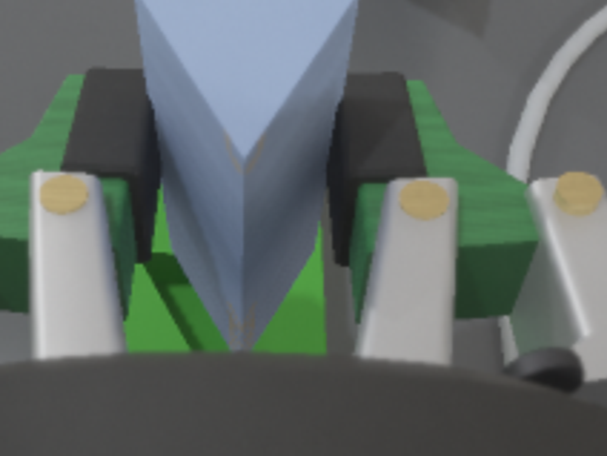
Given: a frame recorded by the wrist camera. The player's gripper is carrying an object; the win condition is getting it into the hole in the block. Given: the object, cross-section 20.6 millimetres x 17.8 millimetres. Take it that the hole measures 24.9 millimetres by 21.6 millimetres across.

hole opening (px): (207, 293)
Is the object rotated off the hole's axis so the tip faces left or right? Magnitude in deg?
0 degrees
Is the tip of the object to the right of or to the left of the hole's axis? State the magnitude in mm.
right, 5.2 mm
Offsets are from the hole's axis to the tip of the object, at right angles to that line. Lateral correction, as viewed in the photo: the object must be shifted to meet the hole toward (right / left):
Left
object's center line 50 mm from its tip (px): (245, 84)
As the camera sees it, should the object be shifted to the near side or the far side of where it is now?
the far side
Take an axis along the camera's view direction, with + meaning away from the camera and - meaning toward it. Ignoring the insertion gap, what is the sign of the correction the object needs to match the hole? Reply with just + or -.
+
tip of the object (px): (242, 287)
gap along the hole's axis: 19.7 mm
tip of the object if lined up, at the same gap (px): (203, 244)
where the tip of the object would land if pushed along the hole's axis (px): (241, 331)
